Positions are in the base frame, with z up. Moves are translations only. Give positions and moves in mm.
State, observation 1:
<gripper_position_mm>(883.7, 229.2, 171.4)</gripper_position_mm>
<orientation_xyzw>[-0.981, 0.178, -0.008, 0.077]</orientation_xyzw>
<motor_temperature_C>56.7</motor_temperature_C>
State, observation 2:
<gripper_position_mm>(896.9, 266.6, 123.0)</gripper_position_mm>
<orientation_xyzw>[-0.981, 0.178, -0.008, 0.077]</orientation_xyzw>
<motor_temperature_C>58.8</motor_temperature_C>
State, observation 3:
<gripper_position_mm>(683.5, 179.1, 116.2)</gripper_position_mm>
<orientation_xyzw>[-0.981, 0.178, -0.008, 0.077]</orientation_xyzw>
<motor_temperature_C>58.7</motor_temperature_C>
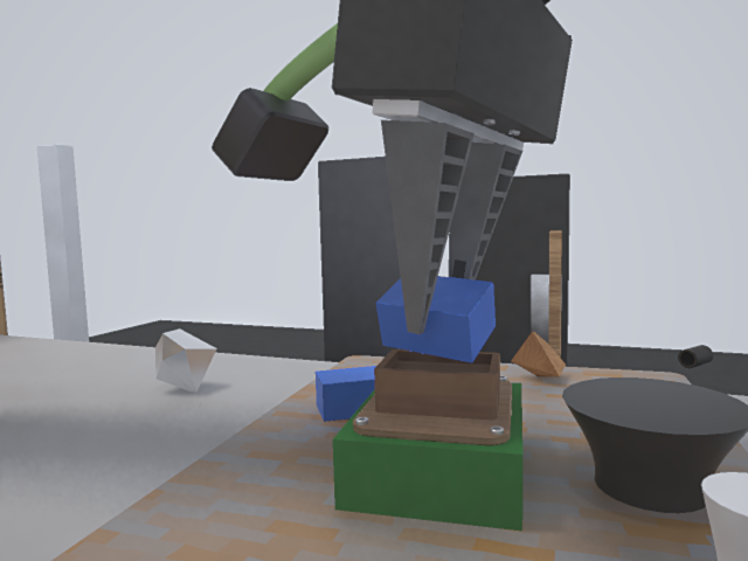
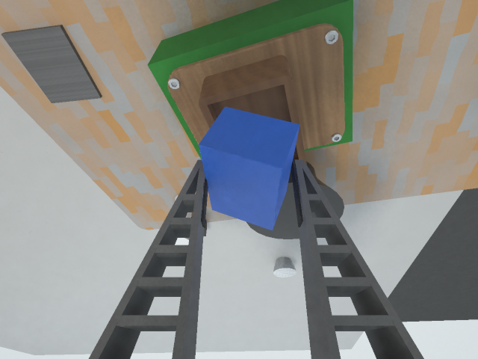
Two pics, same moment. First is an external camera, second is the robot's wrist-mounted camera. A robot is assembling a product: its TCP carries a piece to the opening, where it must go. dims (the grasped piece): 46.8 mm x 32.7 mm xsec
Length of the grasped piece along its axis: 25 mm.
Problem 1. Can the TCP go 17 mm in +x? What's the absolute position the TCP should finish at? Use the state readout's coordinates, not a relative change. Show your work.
Now at (683.5, 179.1, 116.2)
Move by (17.0, 0.0, 0.0)
x: 683.5 + 17.0 = 700.5
y: 179.1 + 0.0 = 179.1
z: 116.2 + 0.0 = 116.2
=> (700.5, 179.1, 116.2)
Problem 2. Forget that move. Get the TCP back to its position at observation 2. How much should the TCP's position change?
(213.4, 87.5, 6.8)
